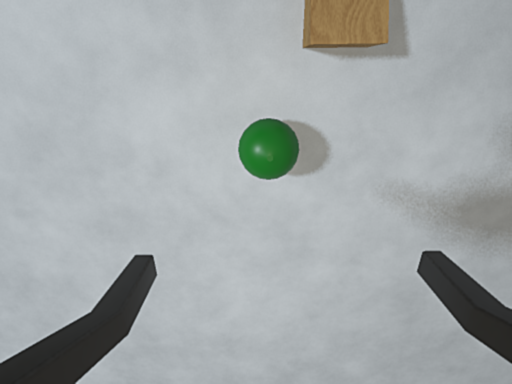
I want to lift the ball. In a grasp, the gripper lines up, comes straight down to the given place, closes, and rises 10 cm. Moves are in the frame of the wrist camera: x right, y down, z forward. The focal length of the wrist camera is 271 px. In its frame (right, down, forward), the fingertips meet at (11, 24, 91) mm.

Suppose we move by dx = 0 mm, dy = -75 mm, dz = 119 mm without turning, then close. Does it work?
No
